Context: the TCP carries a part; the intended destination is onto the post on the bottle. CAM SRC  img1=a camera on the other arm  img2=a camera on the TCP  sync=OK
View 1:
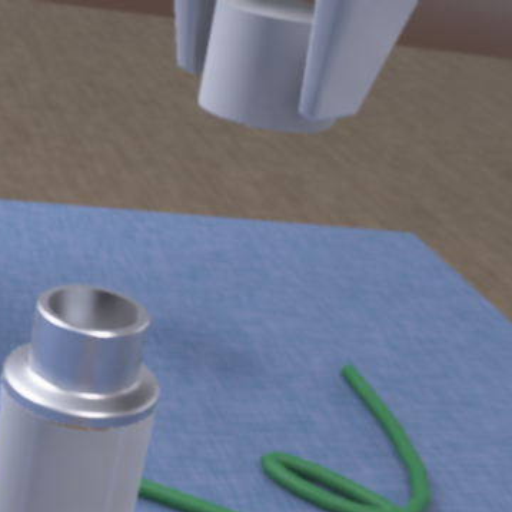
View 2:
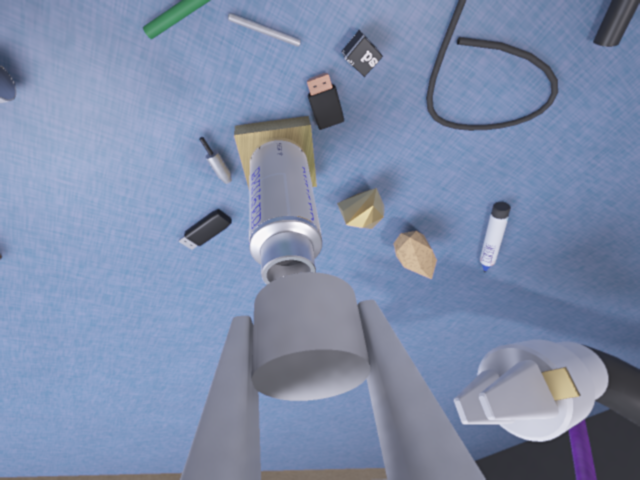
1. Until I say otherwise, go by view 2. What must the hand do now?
Move the part 5.2 mm left and 42.5 mm away from the camera. Then guide it straight on.
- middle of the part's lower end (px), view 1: [265, 112]
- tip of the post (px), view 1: [93, 308]
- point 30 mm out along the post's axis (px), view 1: [114, 191]
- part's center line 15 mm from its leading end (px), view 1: [278, 50]
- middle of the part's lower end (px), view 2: [305, 303]
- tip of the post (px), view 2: [289, 274]
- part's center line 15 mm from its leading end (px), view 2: [309, 345]
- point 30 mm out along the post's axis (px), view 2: [294, 326]
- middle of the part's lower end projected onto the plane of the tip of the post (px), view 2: [293, 210]
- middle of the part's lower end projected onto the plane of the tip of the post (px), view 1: [223, 287]
